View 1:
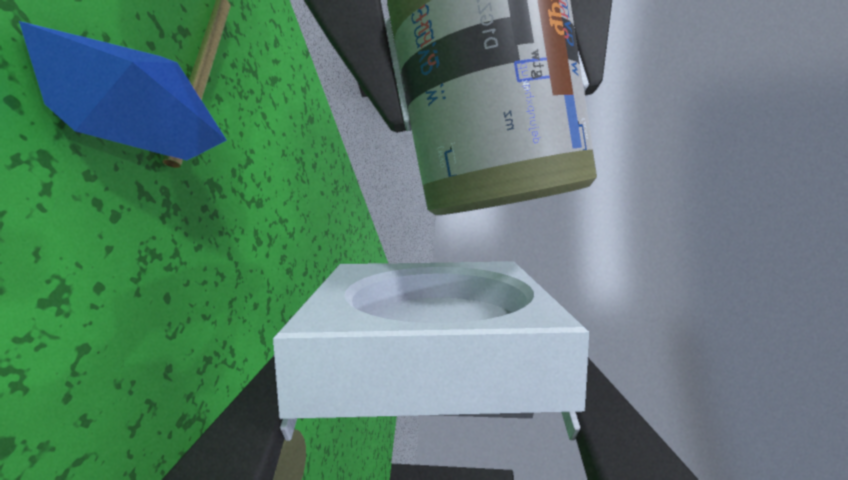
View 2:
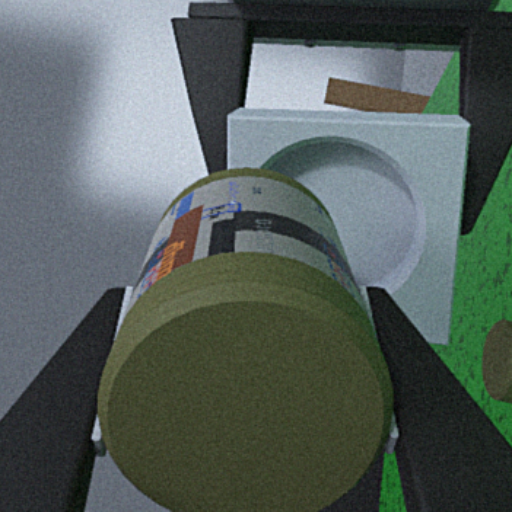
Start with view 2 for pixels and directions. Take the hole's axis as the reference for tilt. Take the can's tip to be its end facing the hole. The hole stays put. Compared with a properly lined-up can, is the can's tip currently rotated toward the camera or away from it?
The tip is rotated 1.6° toward the camera.
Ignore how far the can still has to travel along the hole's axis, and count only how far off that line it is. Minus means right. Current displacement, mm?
20 mm
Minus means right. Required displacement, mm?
-20 mm
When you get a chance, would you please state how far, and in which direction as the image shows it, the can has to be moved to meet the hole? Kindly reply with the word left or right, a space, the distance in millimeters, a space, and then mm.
right 20 mm
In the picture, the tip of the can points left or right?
left
